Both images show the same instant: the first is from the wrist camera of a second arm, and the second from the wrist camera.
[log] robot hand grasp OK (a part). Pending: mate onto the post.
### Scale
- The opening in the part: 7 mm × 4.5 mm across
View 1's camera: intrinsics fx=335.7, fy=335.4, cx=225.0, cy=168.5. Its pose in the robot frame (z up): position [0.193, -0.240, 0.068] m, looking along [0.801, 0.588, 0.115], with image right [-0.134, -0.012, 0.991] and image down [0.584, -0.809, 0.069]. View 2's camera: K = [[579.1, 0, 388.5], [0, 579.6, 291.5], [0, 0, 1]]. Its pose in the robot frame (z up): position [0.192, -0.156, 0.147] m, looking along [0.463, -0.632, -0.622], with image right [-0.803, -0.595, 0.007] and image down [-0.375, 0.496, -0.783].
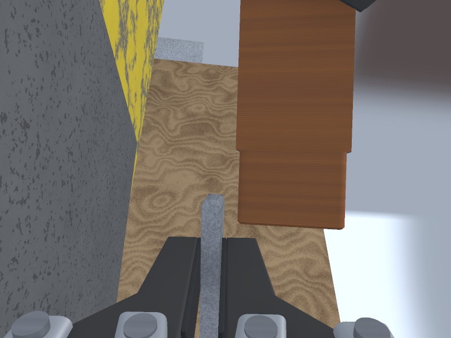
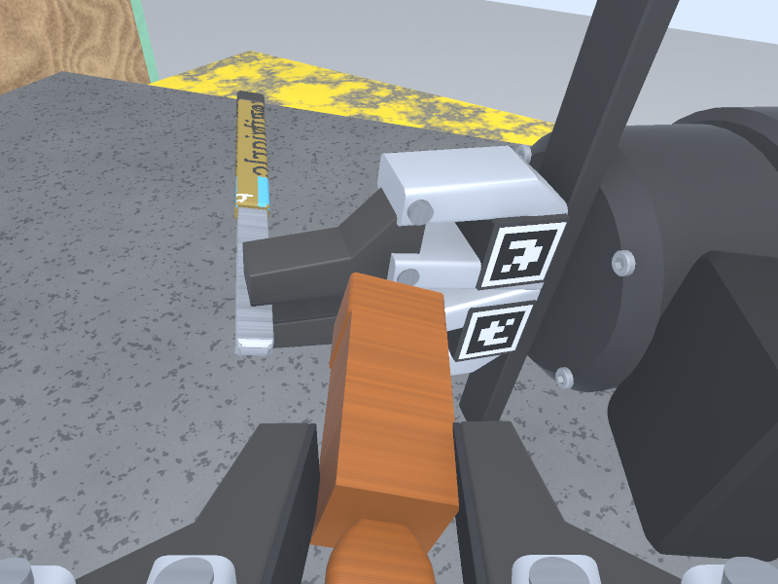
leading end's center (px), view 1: (288, 218)
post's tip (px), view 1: (213, 196)
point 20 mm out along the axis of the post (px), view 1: (215, 102)
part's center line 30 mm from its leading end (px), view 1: (294, 17)
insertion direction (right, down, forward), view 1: [-0.03, 0.98, 0.19]
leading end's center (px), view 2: (387, 310)
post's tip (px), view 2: (254, 351)
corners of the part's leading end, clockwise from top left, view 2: (351, 270), (445, 292), (419, 347), (332, 327)
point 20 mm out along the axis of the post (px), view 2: (256, 446)
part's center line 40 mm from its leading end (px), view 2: (381, 540)
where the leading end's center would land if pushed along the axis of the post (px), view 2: (384, 297)
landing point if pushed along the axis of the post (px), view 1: (287, 239)
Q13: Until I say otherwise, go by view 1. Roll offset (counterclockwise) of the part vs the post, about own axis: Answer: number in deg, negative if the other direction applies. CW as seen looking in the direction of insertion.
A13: -2.9
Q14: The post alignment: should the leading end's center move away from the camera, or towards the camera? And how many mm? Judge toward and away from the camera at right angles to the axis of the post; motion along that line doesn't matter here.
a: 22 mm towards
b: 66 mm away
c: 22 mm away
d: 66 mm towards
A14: c
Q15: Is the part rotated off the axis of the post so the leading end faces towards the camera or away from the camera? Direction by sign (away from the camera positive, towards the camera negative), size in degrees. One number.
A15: -11.4
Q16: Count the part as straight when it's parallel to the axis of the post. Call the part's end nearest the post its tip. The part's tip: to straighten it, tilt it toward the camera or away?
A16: Away, by 11.4°.
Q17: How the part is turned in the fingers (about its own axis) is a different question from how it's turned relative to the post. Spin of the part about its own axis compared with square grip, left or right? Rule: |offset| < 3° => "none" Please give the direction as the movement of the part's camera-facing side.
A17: left
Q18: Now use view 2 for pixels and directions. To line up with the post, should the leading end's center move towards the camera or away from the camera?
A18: away
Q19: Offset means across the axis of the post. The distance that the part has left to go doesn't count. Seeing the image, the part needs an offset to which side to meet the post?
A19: The left
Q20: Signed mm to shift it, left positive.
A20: 24 mm
